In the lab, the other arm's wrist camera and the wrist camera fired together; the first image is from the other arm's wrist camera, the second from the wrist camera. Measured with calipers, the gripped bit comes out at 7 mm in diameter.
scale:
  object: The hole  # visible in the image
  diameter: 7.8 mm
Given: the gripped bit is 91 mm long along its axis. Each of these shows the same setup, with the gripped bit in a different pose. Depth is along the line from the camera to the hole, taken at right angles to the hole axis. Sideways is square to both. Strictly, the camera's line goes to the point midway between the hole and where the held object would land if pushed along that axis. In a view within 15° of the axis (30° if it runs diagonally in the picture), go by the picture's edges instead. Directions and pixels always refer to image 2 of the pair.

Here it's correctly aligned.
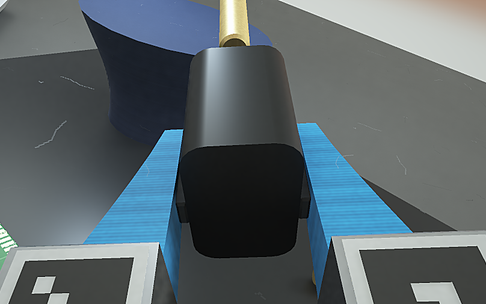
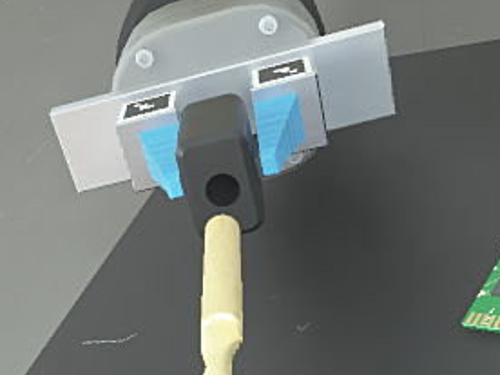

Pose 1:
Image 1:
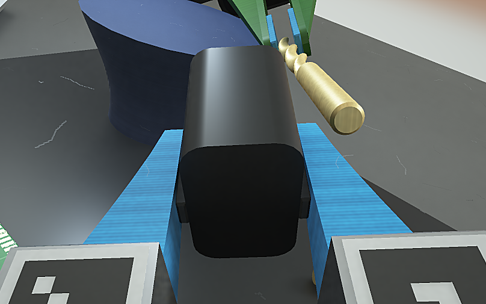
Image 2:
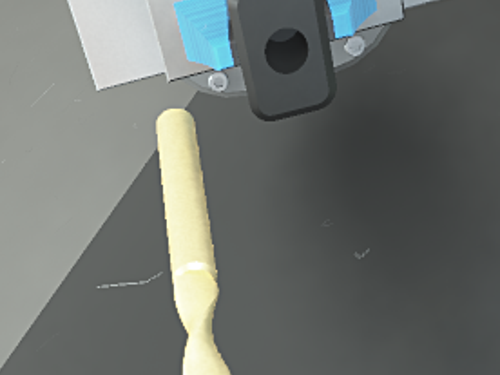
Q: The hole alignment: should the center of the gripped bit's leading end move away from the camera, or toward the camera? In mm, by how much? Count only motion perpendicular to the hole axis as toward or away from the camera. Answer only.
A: toward, 11.5 mm
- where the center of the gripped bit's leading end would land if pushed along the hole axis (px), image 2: (175, 119)

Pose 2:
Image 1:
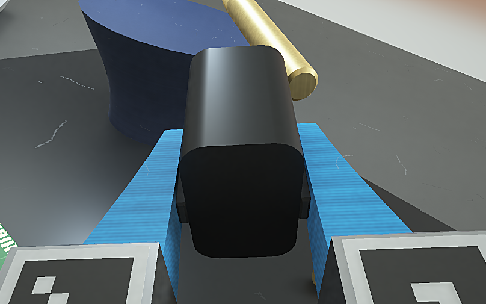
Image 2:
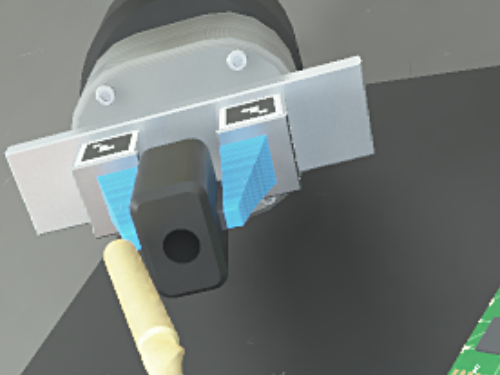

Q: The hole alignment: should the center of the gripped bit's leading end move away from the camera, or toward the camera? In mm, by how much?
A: toward, 3.3 mm
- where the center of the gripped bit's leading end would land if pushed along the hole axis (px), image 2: (121, 250)

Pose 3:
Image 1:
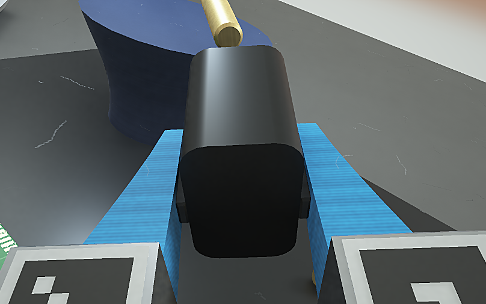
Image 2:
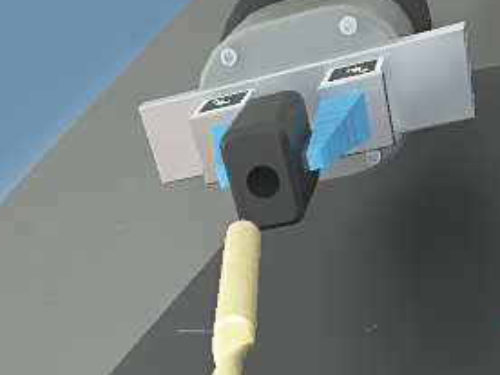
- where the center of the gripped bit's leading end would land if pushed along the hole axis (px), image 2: (269, 184)
